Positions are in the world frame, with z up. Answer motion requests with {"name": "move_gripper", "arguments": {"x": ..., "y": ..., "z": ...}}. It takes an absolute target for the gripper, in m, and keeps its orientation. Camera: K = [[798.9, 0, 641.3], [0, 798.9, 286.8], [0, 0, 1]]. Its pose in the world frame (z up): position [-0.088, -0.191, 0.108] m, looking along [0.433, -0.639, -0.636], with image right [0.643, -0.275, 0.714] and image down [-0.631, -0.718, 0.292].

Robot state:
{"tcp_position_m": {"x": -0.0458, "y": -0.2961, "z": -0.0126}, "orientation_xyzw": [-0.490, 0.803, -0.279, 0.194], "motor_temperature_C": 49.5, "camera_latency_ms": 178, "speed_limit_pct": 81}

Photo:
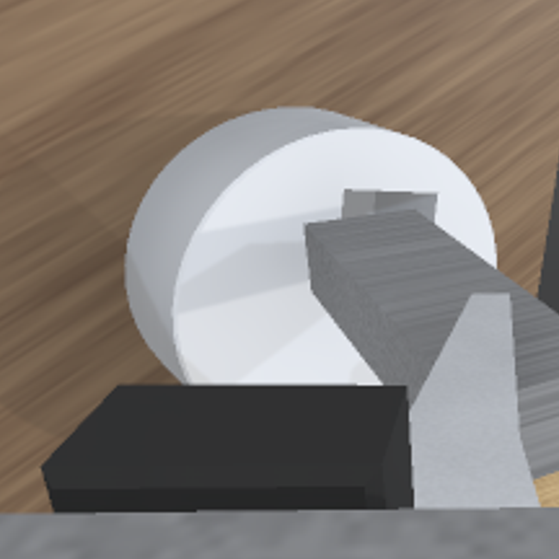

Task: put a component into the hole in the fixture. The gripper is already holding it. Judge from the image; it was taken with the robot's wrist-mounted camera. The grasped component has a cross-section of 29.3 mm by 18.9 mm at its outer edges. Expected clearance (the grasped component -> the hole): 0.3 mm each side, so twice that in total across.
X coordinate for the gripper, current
-0.0458 m
